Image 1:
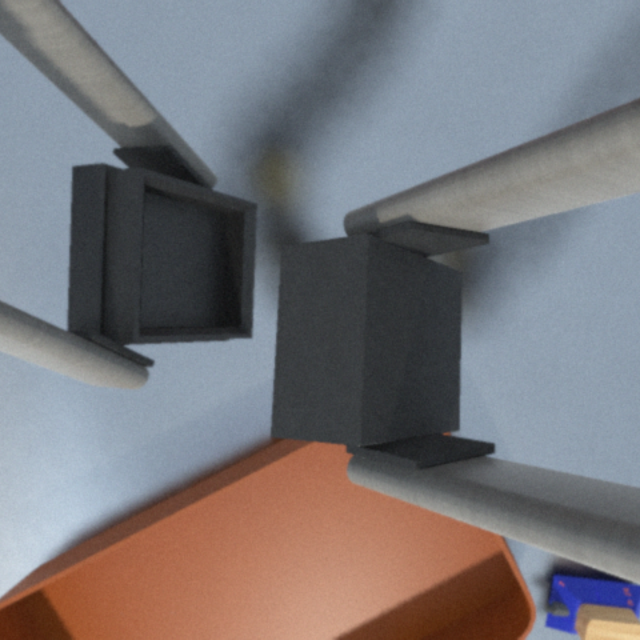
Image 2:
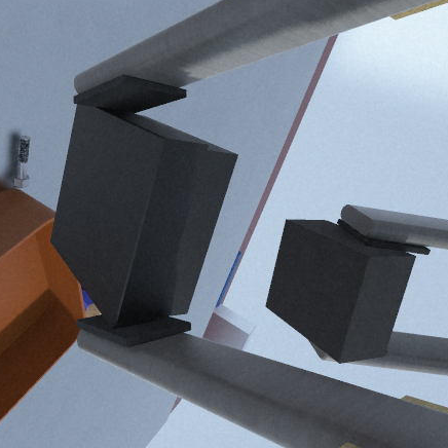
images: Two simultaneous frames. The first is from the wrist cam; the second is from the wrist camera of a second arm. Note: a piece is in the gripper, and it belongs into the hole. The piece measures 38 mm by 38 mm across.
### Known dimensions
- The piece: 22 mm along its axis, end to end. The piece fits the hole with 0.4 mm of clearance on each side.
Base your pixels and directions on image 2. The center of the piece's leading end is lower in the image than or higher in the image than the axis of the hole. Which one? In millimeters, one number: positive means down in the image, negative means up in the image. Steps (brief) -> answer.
Leading end at (309, 285), hole at (163, 205)
Gap along the axis ≈ 59.4 mm
Pushed straight in, it lands at (180, 298)
Its miss has a component of 92.9 px down in the image
Scale that way ≈ 3.41 px/mm
Offset = 92.9 / 3.41 = 27.2 mm
=> 27.2
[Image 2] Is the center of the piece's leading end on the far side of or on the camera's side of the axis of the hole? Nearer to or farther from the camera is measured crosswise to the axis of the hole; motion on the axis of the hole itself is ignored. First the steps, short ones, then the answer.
Image 2: leading end at (309, 285), hole at (163, 205)
Image 1: leading end at (337, 345), hole at (203, 264)
Let g be the gap along the axis, d the offset away from image 2's camera, and s the offset downward in image 2
s ≈ 27.2 mm
In image 2 it looks 53.9 mm out along the axis: 0.81 g - 0.59 d + 0.08 s = 53.9
In image 1 it looks 27.5 mm out along the axis: 0.71 g + 0.58 d - 0.4 s = 27.5
Solving: g = 59.2 mm, d = -6.3 mm
=> camera's side
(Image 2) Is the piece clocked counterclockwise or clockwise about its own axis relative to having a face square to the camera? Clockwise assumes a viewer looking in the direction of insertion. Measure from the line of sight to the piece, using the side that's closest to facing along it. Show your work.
Across its leading end, its midline runs from (297, 332) to (322, 235)
Square to the camera, that would run from (317, 340) to (302, 233)
So it's rolled about 29° counterclockwise
=> counterclockwise
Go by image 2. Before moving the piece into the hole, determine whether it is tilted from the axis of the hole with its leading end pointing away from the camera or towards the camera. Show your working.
Leading end at (309, 285)
20 mm back along its center line: (349, 283)
If it were straight, that would be at (341, 282)
The difference has a component of 8.4 px towards the camera
At about 2.52 px/mm, that's 8.4 / 2.52 = 3.3 mm
Its tail end leans asin(3.3 / 20) = 9° that way, so its leading end points away from the camera
=> away
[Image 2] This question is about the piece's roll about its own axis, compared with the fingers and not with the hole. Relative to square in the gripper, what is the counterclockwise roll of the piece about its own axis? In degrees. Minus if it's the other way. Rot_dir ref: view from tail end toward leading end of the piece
-5
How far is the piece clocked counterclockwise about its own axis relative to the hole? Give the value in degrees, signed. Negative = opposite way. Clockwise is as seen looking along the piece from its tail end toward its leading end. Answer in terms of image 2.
-6
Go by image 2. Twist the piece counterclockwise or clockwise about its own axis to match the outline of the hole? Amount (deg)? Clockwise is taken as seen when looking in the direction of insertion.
6° counterclockwise
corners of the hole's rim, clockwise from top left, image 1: (150, 184), (249, 212), (245, 327), (145, 328)
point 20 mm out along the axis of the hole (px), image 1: (256, 264)
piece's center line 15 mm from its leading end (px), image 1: (391, 345)
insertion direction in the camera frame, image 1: [-0.93, -0.04, 0.37]
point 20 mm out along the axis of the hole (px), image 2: (212, 208)
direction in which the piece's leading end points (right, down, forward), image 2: [-0.92, -0.04, -0.39]
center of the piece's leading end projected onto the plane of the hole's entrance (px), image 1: (147, 333)
